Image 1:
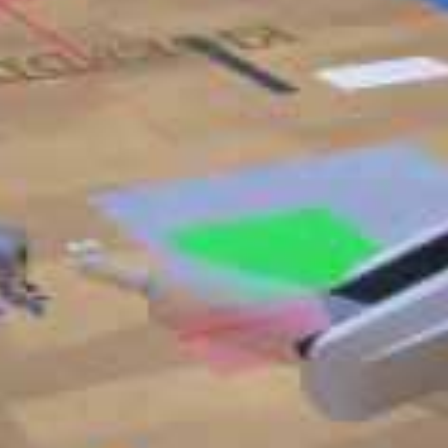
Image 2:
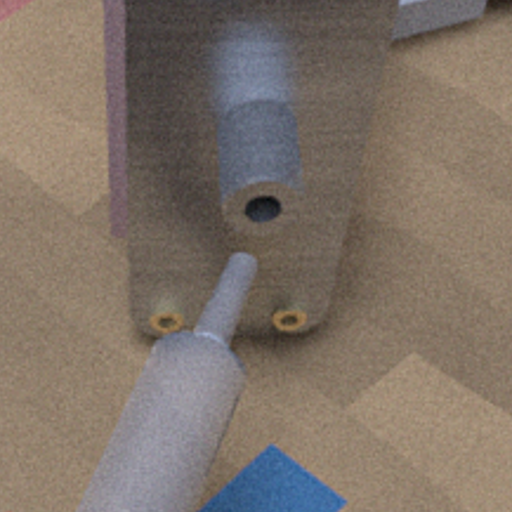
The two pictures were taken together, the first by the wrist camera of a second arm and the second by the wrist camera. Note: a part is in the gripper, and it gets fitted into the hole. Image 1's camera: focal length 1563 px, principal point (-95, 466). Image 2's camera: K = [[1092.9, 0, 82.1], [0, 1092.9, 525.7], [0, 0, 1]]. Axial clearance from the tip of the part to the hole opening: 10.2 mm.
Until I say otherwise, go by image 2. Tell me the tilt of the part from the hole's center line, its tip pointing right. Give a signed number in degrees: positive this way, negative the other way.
20

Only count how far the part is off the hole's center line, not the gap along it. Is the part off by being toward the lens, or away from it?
Toward the lens, 3.0 mm.

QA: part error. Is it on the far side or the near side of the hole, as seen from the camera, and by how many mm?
Near side, 3.0 mm

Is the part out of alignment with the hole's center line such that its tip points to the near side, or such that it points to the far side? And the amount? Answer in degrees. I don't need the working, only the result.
7° to the far side

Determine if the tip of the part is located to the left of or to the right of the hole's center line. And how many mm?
2.5 mm left

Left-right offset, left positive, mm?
2.5 mm
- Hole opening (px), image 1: (21, 260)
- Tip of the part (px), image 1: (82, 264)
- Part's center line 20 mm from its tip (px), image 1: (200, 298)
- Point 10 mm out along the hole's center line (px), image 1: (86, 272)
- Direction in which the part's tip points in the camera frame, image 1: [-0.72, -0.31, 0.62]
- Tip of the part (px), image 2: (244, 264)
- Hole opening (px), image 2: (263, 209)
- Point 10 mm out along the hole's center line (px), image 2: (268, 278)
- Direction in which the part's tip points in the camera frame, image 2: [0.37, -0.79, 0.48]
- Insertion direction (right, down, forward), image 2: [0.02, -0.88, 0.47]
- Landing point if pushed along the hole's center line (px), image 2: (239, 192)
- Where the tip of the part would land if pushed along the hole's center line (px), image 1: (15, 252)

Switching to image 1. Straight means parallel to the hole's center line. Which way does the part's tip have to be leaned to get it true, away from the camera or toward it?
Toward
